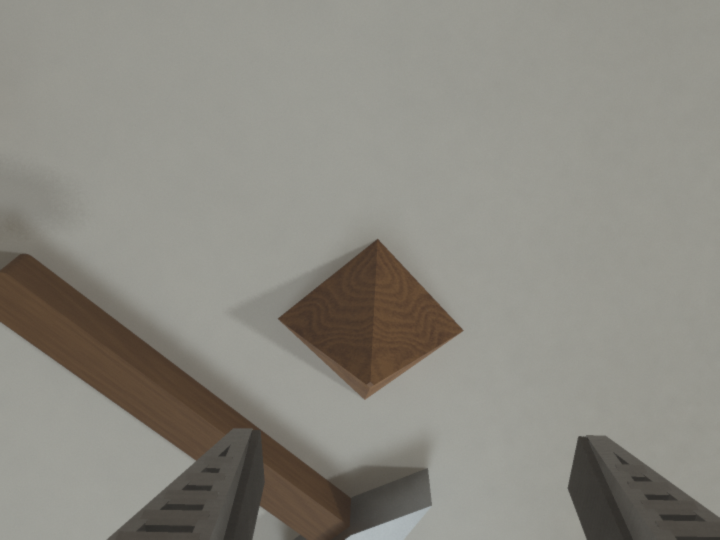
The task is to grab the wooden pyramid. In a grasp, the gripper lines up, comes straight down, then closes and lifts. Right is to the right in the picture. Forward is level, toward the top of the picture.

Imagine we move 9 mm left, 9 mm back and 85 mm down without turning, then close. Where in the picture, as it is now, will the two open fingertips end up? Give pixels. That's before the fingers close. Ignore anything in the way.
(279, 295) and (466, 298)

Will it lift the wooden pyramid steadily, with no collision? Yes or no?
No

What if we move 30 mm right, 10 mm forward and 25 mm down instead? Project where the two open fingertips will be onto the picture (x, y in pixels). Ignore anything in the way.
(407, 348) and (678, 353)

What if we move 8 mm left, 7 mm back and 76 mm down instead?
(277, 304) and (473, 307)

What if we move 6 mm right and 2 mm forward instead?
(294, 449) and (606, 455)
